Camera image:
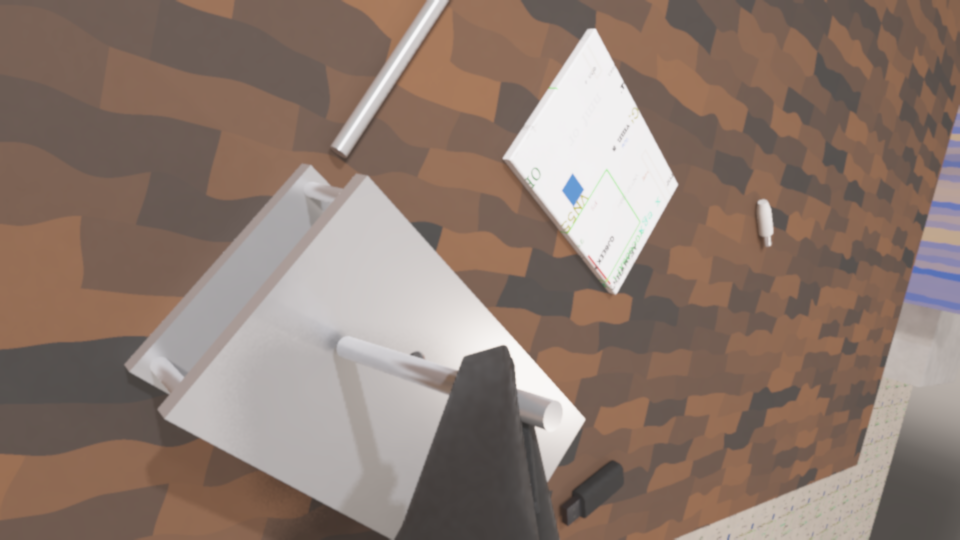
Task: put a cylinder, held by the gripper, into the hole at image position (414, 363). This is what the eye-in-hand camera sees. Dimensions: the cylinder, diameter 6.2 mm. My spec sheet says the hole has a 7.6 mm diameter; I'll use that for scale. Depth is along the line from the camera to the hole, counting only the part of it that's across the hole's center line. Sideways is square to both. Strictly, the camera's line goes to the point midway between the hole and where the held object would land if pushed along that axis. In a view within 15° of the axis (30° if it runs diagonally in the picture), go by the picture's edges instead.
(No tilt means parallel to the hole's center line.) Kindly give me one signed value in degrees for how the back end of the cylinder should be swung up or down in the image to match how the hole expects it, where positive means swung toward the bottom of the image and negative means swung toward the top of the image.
+7°

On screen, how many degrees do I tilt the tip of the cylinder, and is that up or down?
7°, up

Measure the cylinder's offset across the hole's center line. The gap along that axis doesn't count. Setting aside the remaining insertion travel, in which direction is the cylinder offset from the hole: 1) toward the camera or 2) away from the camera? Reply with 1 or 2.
1

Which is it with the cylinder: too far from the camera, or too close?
Too close to the camera, 28.2 mm.
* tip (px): [346, 347]
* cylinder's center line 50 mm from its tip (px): [469, 387]
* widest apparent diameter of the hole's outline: 24 px
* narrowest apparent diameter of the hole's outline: 18 px
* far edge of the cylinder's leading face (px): [354, 351]
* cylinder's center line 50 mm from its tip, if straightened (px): [458, 414]
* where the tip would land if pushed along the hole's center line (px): [341, 344]
